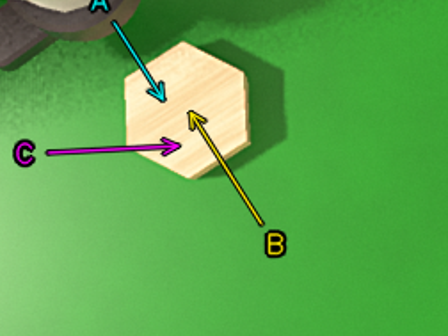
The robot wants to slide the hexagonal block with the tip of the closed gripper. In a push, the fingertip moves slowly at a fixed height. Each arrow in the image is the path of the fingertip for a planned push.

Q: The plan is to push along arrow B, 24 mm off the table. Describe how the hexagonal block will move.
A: It slides along with almost no turn.
